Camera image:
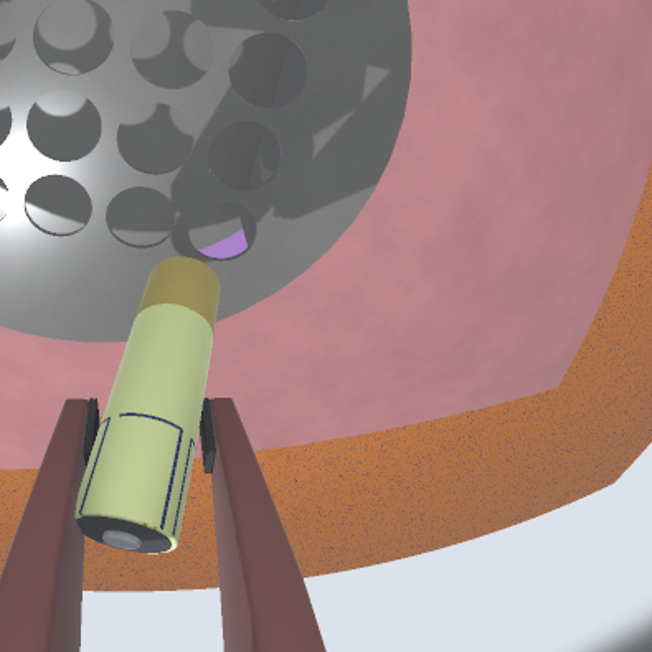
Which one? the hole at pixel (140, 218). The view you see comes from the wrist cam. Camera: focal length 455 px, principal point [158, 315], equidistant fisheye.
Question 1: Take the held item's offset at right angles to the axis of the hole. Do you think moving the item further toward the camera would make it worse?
No
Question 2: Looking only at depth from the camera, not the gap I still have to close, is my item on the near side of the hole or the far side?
It's on the far side.
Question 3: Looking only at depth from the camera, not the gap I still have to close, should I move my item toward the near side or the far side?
Toward the near side.
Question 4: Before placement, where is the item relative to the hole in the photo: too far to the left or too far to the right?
It's too far to the right.
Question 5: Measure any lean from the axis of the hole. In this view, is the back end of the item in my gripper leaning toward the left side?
Yes
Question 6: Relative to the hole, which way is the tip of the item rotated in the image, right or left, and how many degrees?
Right, 10 degrees
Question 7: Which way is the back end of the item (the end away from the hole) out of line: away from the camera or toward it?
Away from the camera
